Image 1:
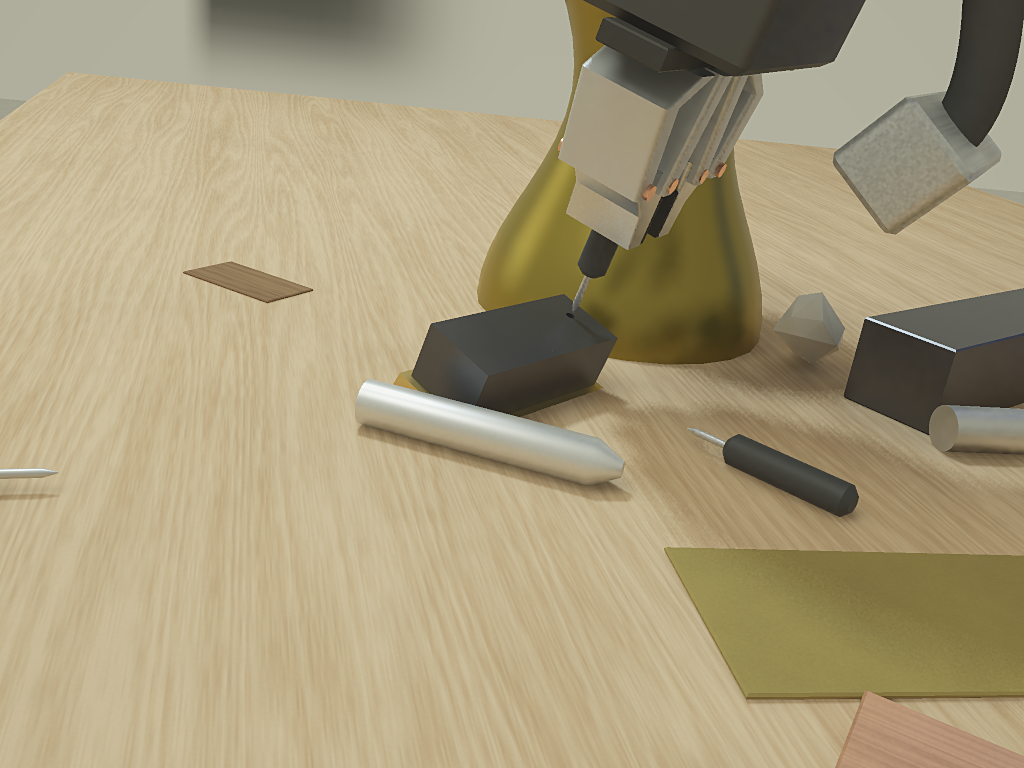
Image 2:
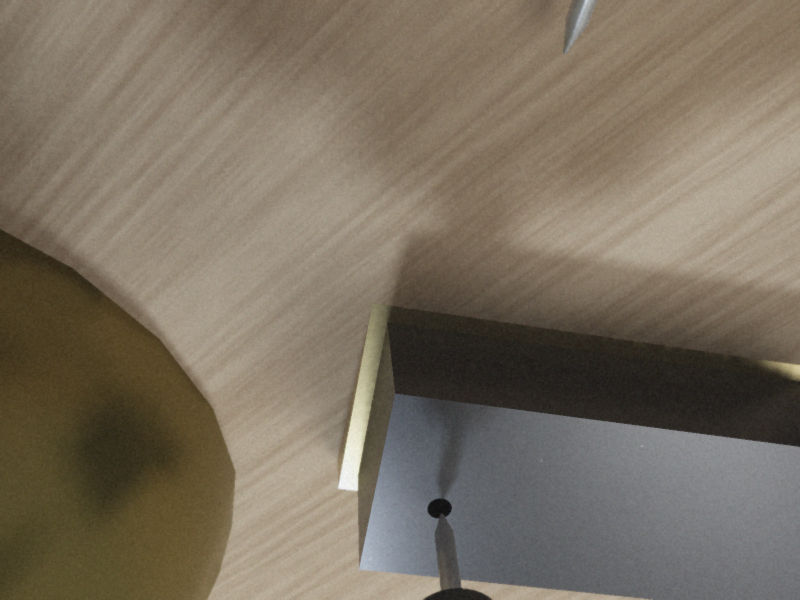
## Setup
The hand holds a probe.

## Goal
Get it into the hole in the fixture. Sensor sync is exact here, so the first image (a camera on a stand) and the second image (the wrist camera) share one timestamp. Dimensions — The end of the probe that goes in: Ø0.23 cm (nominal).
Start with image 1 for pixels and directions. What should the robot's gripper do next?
It's lined up and straight, so slide it straight in.
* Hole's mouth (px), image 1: (570, 315)
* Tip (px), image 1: (572, 312)
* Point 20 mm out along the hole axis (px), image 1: (594, 264)
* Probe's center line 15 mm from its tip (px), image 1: (589, 272)
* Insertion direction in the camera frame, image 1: [-0.35, 0.77, 0.54]
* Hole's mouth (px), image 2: (439, 508)
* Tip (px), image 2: (441, 514)
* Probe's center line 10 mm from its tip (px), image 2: (449, 575)
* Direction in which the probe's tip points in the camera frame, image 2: [-0.04, -0.42, 0.91]
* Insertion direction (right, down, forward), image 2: [-0.06, -0.39, 0.92]
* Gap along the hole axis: 1.4 mm
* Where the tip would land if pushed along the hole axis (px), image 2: (440, 507)
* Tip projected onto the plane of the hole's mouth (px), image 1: (570, 316)
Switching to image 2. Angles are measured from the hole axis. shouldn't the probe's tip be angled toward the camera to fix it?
no
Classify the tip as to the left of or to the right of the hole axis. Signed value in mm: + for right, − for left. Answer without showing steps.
+0.1
